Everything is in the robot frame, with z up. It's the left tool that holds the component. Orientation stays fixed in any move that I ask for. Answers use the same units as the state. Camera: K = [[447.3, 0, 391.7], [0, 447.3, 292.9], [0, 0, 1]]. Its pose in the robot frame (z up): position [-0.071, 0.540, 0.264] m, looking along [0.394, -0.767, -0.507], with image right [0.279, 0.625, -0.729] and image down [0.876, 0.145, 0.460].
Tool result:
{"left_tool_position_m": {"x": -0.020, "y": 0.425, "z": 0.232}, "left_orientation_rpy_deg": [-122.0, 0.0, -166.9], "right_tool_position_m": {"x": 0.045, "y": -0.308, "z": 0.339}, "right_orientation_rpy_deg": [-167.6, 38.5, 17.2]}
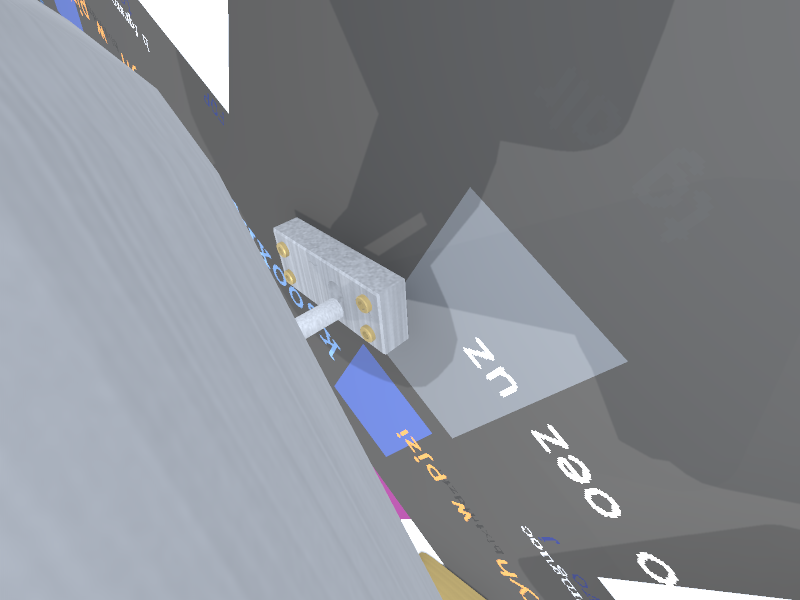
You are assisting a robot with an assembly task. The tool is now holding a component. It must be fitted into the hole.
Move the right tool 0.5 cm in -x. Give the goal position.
{"x": 0.040, "y": -0.308, "z": 0.339}
